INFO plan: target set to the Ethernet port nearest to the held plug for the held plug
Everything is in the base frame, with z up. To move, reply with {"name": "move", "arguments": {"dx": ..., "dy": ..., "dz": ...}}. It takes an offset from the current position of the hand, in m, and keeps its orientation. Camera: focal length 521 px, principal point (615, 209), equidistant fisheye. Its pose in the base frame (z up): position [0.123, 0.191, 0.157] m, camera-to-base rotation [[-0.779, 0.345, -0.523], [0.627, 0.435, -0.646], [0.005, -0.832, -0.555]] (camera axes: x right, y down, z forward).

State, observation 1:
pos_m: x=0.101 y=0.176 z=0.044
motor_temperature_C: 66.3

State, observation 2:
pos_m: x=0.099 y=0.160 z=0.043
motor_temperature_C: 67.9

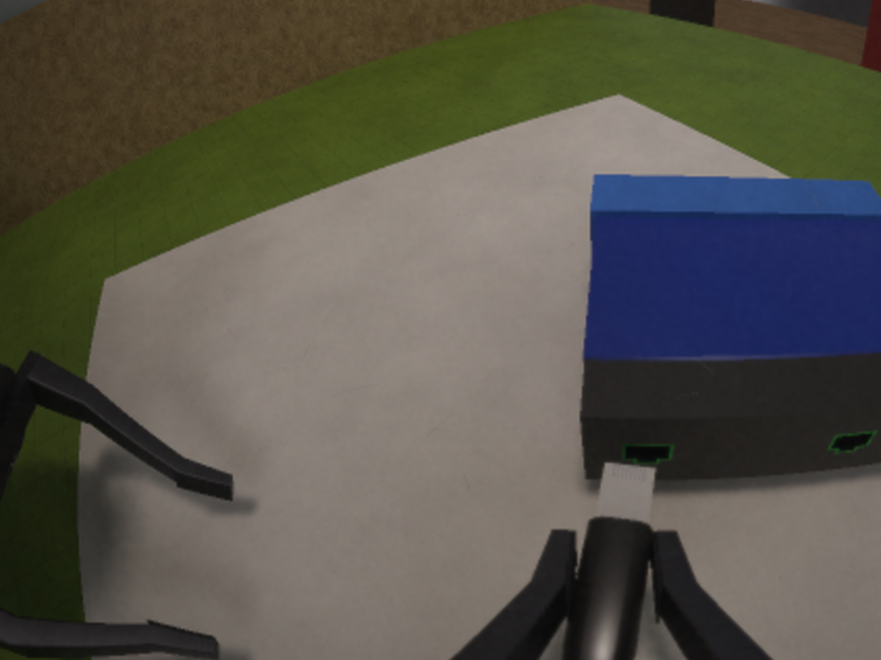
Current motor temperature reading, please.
67.9 C

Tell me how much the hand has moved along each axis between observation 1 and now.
x=-0.002 y=-0.016 z=-0.001

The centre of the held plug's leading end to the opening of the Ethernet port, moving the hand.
{"name": "move", "arguments": {"dx": -0.013, "dy": -0.007, "dz": -0.015}}
